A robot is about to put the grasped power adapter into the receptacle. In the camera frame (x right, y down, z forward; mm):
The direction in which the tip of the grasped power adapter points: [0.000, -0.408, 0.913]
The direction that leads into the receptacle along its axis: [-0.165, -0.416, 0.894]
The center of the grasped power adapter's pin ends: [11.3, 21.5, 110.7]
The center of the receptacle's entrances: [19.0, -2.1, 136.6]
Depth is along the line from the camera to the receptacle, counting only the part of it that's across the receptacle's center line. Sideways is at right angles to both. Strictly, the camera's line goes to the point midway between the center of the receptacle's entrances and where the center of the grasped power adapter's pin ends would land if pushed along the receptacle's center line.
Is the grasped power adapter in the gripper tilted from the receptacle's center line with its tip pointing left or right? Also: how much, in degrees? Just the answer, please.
right, 8°
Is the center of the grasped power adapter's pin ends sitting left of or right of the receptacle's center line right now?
left
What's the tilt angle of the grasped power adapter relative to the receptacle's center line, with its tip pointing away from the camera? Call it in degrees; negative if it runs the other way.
5
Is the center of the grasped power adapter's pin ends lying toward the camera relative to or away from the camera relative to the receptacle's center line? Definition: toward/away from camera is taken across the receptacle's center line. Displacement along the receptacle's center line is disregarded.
away
